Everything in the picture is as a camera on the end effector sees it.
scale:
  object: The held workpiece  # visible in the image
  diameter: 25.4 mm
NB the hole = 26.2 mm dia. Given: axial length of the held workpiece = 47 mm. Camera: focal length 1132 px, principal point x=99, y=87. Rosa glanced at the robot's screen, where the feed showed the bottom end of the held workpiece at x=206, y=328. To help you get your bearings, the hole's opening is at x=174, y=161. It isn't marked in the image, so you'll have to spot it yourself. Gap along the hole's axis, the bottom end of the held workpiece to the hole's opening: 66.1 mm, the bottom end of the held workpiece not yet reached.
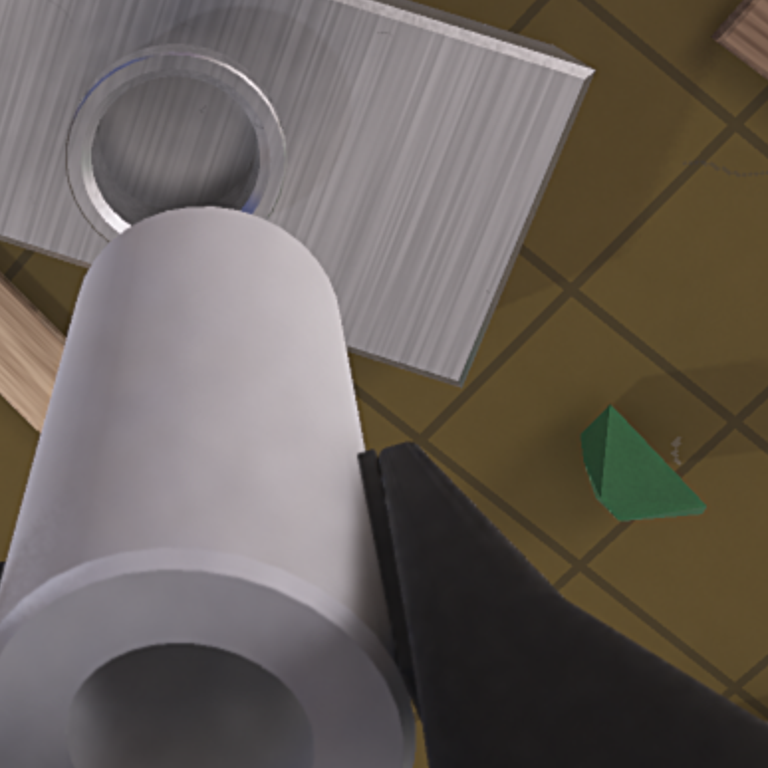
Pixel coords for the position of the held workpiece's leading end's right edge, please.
x=340, y=337
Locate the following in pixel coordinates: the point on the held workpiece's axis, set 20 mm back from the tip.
x=201, y=454
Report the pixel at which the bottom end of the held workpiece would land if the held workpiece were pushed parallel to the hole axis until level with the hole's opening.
x=205, y=144
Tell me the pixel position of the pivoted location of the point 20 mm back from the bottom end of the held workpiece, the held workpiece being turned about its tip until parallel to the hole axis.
x=207, y=436
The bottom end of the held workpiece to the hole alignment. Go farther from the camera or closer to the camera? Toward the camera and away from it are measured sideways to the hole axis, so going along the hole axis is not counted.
Farther
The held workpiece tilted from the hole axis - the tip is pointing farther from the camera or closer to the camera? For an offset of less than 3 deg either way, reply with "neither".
Closer
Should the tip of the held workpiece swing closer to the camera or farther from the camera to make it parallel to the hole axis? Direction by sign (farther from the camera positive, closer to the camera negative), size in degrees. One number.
5
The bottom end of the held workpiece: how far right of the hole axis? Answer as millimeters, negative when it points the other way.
4.5
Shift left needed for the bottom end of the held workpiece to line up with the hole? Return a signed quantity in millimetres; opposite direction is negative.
4.5
